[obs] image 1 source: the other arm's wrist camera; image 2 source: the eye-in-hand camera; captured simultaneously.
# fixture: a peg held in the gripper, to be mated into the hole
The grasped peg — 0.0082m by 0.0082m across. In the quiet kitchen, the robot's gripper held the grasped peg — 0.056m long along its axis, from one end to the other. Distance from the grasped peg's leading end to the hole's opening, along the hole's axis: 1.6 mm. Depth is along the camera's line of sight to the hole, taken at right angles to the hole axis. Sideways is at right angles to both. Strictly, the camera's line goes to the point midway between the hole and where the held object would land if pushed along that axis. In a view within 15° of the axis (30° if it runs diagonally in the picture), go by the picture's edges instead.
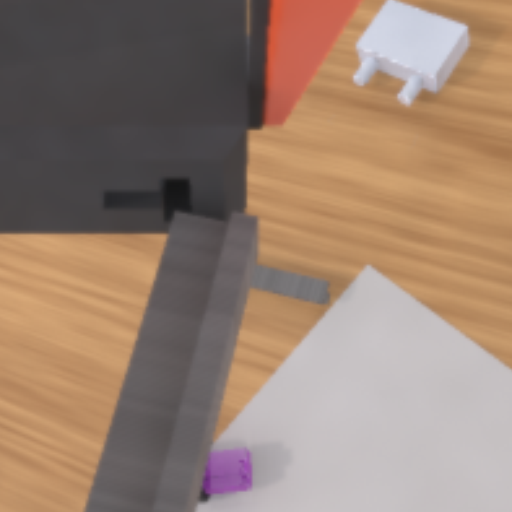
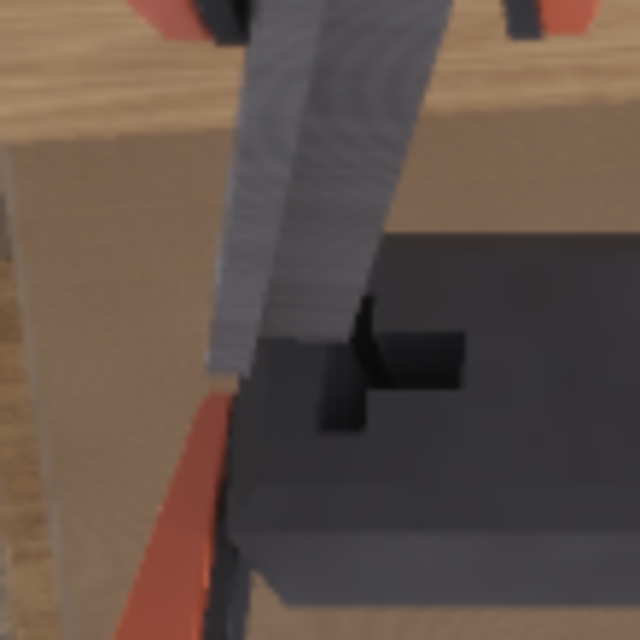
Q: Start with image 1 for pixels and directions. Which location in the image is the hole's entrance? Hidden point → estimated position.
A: [146, 200]

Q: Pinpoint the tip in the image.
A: [216, 227]

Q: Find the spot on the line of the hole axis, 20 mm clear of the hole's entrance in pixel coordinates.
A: [134, 410]

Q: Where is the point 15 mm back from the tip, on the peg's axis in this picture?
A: [175, 377]

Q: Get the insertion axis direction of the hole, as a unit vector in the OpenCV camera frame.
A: [0.00, -0.80, 0.59]

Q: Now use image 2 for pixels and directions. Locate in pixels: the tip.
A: [281, 312]

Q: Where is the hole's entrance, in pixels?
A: [392, 361]

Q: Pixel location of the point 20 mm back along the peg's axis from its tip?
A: [309, 187]

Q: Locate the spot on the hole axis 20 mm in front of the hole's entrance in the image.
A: [346, 247]

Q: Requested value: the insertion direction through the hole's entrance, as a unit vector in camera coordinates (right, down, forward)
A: [0.02, 0.49, 0.87]

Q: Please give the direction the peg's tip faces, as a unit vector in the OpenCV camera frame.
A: [-0.22, 0.49, 0.84]

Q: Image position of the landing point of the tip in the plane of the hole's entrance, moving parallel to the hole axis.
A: [285, 320]

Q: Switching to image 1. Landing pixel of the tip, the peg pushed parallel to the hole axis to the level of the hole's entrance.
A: [217, 213]

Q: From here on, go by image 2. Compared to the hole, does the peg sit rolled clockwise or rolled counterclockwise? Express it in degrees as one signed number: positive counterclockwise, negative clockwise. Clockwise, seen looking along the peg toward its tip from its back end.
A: +1

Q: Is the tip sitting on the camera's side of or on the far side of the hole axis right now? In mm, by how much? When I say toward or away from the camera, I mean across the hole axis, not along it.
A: 5.4 mm to the far side

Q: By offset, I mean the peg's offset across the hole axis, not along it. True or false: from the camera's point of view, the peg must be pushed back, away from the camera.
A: False

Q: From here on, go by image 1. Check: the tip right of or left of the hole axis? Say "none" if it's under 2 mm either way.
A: Right

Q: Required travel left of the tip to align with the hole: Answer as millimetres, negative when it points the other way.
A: +6.9
